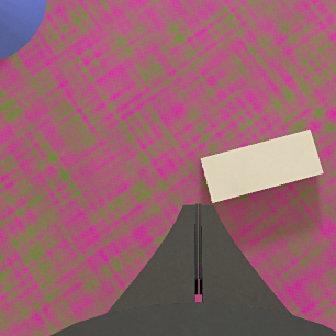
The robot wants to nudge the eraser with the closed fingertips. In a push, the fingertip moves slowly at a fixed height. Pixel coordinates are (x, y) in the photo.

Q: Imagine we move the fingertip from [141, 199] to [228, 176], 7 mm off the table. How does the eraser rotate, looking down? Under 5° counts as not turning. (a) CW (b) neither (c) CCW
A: b
